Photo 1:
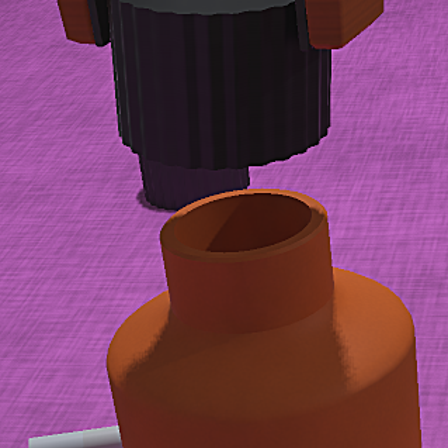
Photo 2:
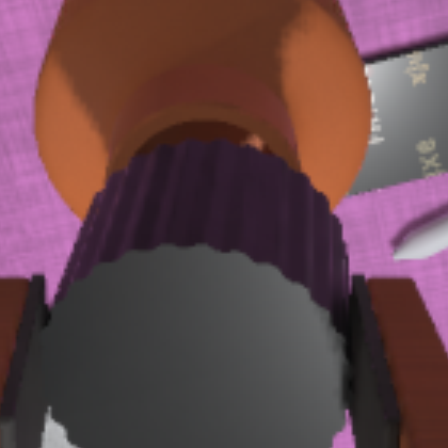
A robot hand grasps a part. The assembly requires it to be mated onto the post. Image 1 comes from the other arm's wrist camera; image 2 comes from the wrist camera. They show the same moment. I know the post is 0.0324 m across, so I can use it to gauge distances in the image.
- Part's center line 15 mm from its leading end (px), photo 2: [202, 321]
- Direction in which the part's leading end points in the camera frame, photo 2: [0.11, -0.39, 0.91]
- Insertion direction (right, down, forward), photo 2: [0.00, -0.39, 0.92]
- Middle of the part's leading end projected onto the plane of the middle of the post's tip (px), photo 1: [237, 221]
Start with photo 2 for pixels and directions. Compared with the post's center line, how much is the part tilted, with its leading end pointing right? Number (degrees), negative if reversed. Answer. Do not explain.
6.1
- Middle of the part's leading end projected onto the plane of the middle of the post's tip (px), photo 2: [210, 192]
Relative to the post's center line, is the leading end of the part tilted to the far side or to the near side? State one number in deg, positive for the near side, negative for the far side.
0.0
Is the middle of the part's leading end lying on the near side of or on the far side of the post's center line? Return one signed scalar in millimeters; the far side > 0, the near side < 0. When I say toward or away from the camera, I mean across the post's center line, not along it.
-0.3
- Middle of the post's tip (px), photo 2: [204, 193]
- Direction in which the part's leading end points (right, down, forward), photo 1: [0.05, 0.82, 0.57]
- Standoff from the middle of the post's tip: 19.2 mm
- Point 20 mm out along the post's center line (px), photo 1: [229, 121]
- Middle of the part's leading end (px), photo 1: [224, 125]
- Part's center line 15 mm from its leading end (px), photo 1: [221, 45]
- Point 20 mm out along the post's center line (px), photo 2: [205, 263]
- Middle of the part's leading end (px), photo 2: [212, 258]
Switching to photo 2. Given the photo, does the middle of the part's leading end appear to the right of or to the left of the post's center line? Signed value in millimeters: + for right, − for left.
1.0
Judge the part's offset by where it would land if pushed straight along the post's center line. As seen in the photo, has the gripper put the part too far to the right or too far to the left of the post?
It has put it too far to the right.
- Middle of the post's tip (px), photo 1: [242, 221]
